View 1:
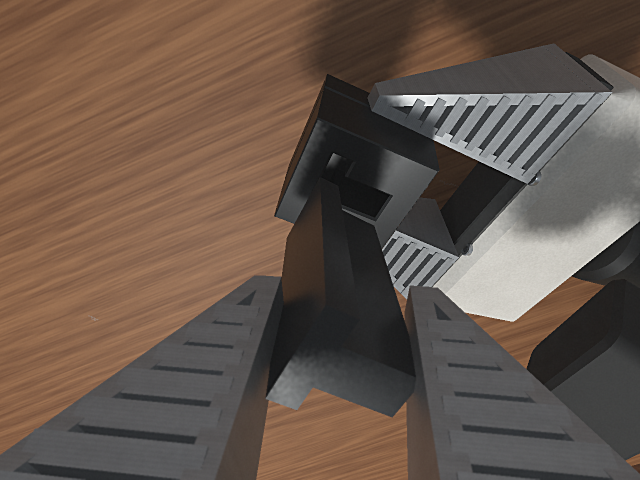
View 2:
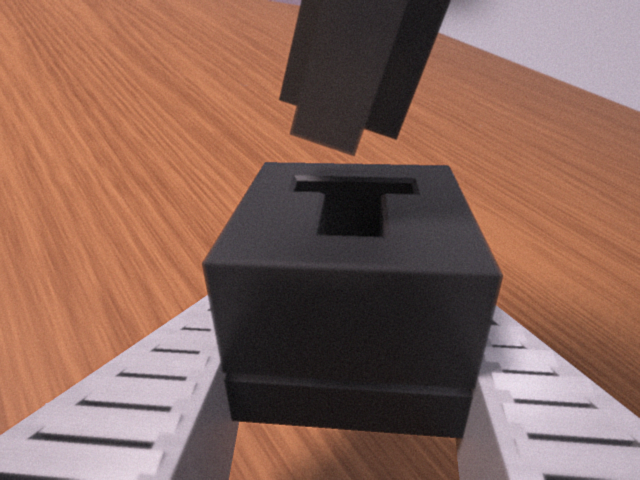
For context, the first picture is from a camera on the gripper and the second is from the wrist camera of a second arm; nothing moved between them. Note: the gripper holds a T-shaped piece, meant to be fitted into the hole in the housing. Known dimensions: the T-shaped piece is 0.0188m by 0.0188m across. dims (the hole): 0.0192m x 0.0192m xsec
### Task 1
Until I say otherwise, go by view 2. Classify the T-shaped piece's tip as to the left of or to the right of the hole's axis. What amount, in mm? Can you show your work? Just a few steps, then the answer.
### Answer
Tip at [333, 126], hole at [352, 202]
Gap along the axis ≈ 10.4 mm
Pushed straight in, it lands at [333, 194]
Its miss has a component of 18.9 px left
Scale that way ≈ 6.62 px/mm
Offset = 18.9 / 6.62 = 2.9 mm
=> Left, 2.9 mm

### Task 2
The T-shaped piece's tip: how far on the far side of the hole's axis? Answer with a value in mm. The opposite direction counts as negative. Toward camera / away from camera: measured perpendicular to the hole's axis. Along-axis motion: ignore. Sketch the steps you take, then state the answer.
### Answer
View 2: tip at [333, 126], hole at [352, 202]
View 1: tip at [335, 223], hole at [351, 195]
Let g be the gap along the axis, d the offset away from view 2's camera, and s the offset to the right in view 2
s ≈ -2.9 mm
In view 2 it looks 10.6 mm out along the axis: 0.91 g + 0.42 d + 0.01 s = 10.6
In view 1 it looks -3.6 mm across the axis (right is positive): -0.95 d + 0.33 s = -3.6
Solving: g = 10.4 mm, d = 2.8 mm
=> +2.8

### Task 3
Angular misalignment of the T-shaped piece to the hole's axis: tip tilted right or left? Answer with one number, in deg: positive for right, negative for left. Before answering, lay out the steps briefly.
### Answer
Tip at [333, 126]
10 mm back along its center line: [355, 53]
If it were straight, that would be at [333, 49]
The difference has a component of 22.4 px right
At about 7.72 px/mm, that's 22.4 / 7.72 = 2.9 mm
Its back end leans asin(2.9 / 10) = 17° that way, so its tip points left
=> -17

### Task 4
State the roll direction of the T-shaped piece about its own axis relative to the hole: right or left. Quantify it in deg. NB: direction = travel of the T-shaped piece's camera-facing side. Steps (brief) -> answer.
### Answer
Across its tip, its midline runs from [270, 105] to [396, 148]
Matched to the hole, that would run from [269, 106] to [396, 146]
So it's rolled about 5° left
=> Left, 5 degrees
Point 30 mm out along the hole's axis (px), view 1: [345, 274]
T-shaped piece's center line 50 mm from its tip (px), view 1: [350, 356]
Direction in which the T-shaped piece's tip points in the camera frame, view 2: [-0.27, 0.82, 0.51]
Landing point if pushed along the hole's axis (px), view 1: [337, 199]

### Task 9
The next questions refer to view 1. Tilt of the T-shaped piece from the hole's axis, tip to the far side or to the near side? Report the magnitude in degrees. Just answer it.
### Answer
Far side, 16 degrees

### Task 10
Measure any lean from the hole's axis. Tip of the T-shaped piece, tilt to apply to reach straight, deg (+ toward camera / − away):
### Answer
16°
